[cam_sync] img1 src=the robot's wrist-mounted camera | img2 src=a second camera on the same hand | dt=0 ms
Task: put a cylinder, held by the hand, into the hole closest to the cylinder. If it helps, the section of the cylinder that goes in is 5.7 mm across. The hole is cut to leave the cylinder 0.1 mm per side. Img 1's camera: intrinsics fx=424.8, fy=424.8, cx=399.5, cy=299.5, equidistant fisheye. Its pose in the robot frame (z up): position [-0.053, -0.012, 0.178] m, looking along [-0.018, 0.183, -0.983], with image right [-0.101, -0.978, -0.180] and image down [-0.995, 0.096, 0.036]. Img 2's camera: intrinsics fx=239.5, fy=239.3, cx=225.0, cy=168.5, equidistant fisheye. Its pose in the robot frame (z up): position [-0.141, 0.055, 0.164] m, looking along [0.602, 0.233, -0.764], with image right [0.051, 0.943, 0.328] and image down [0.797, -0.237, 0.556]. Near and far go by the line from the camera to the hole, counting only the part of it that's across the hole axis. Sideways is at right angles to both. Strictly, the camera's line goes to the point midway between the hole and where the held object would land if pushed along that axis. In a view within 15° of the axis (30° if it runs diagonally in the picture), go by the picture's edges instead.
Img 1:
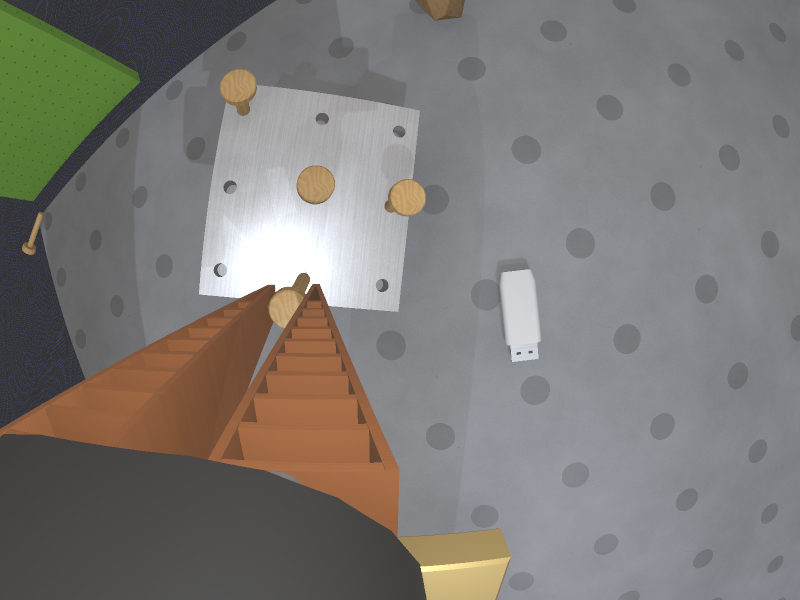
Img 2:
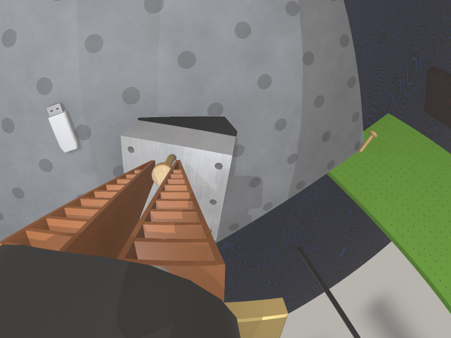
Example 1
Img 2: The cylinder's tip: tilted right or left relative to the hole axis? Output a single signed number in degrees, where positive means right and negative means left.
-2

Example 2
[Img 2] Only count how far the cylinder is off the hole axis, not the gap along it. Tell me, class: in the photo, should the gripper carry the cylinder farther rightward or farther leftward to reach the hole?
It should carry it farther rightward.

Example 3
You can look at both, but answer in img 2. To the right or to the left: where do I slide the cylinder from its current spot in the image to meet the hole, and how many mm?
To the right, 0.9 mm

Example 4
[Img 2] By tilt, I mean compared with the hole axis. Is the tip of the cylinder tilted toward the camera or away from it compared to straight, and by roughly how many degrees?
Away from the camera, 17°
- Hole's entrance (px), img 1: (301, 277)
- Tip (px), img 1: (303, 279)
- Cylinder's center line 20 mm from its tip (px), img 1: (296, 293)
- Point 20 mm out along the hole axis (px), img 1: (304, 279)
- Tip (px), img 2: (171, 158)
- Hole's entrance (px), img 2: (172, 157)
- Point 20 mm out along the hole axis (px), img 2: (164, 171)
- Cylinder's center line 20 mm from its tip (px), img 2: (167, 166)
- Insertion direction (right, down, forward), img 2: [0.12, -0.53, 0.84]
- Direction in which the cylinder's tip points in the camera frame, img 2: [-0.08, -0.32, 0.94]
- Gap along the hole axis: 1.9 mm
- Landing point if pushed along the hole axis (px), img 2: (171, 156)
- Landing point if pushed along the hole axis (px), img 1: (303, 279)

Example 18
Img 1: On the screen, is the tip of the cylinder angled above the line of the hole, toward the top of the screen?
Yes

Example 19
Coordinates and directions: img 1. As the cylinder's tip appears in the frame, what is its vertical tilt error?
Tip tilted up
